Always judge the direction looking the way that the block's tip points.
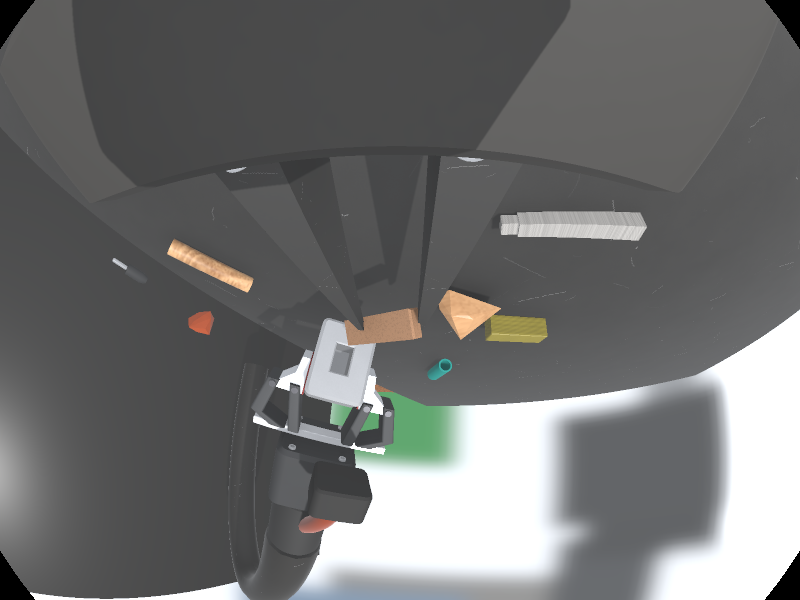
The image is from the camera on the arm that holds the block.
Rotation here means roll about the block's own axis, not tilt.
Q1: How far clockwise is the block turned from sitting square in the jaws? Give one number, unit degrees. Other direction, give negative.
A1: -16
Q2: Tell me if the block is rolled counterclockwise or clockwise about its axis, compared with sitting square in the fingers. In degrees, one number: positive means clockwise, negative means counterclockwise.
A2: -16
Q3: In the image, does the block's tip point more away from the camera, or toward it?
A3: Away
